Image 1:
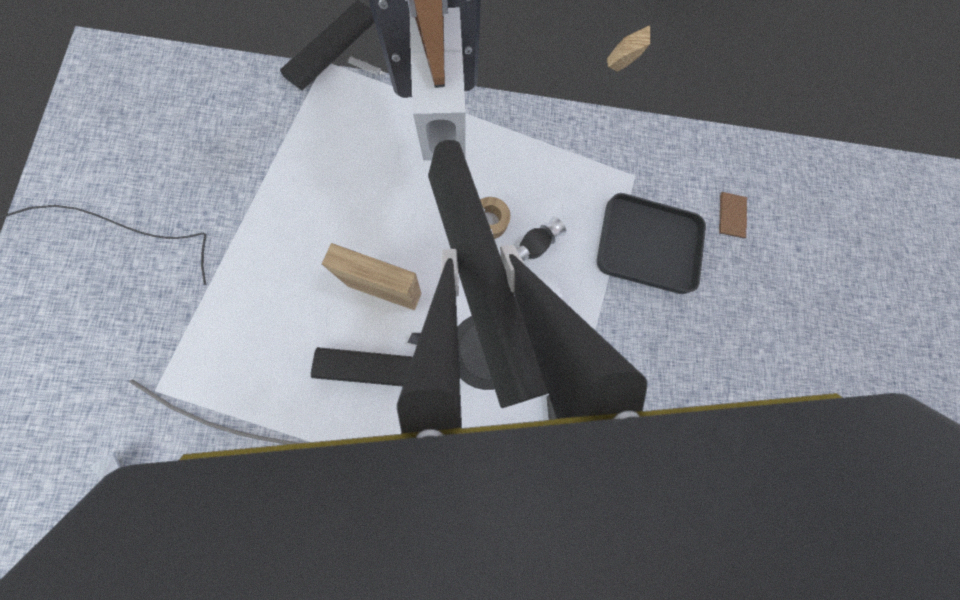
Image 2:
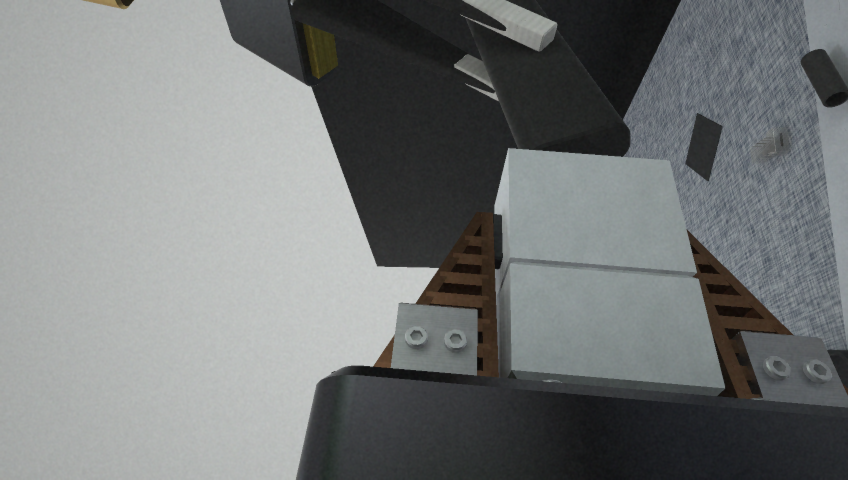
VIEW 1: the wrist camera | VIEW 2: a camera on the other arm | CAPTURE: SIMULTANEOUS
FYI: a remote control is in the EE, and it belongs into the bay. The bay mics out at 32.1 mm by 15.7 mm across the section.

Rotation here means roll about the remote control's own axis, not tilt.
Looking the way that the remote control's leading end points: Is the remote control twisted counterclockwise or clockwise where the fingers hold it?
clockwise

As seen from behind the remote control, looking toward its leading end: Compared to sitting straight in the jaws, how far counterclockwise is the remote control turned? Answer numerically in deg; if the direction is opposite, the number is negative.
-17.4

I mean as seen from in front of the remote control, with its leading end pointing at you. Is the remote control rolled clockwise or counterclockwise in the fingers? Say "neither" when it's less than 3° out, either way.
counterclockwise

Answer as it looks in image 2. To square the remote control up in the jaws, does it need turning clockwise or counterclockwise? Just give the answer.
clockwise
